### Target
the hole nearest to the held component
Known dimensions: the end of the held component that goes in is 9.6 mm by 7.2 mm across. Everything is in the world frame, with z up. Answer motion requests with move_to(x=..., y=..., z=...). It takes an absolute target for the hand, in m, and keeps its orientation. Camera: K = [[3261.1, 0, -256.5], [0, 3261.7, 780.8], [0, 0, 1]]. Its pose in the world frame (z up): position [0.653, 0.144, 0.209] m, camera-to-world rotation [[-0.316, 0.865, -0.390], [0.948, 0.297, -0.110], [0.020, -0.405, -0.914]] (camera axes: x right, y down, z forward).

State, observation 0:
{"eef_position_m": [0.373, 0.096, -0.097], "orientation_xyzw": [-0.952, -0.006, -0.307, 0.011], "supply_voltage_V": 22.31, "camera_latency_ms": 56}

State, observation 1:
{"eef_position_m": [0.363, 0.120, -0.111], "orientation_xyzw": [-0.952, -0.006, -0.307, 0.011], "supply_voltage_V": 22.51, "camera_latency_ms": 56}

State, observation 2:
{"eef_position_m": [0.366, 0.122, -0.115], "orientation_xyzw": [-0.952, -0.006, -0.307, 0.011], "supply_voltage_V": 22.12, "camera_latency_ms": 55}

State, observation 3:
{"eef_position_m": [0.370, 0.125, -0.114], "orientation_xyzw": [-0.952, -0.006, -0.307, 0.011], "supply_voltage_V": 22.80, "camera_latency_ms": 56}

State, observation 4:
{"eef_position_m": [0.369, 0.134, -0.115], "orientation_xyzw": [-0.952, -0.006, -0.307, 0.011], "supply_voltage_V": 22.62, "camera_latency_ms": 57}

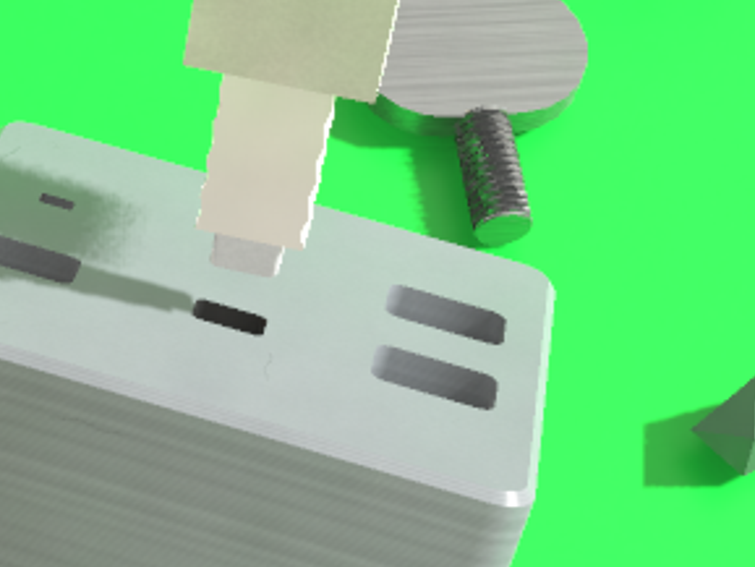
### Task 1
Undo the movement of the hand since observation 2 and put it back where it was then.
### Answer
move_to(x=0.366, y=0.122, z=-0.115)

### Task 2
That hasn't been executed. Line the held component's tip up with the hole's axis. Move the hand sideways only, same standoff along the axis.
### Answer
move_to(x=0.369, y=0.134, z=-0.115)

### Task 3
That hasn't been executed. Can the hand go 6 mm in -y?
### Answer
move_to(x=0.369, y=0.128, z=-0.115)
